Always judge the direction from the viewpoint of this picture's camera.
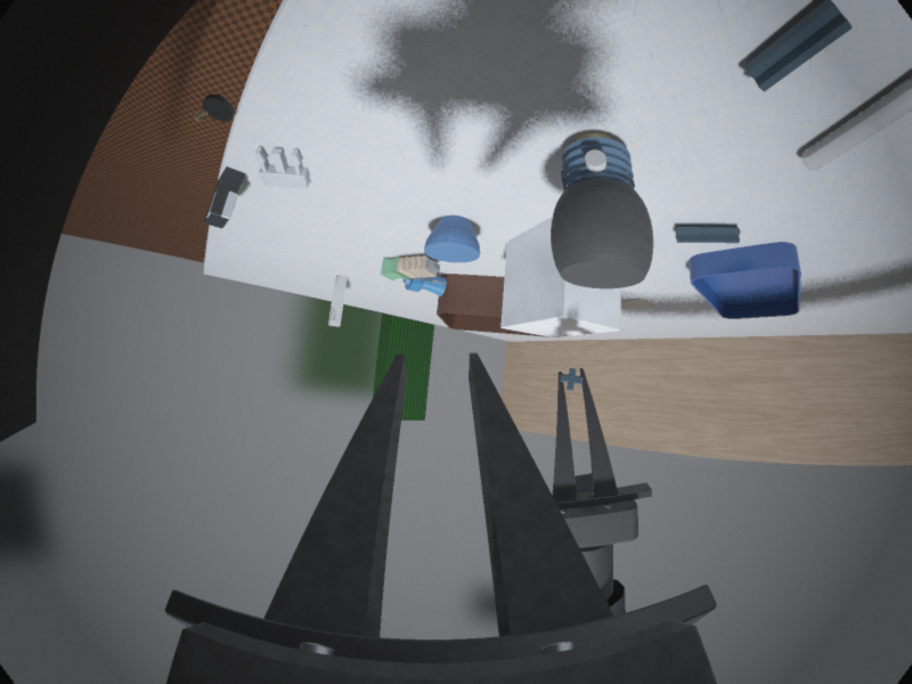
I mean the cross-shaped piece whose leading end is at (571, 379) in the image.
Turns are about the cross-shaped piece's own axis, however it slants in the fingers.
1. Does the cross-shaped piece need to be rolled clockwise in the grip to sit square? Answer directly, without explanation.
no
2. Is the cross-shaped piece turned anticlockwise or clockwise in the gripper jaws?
clockwise
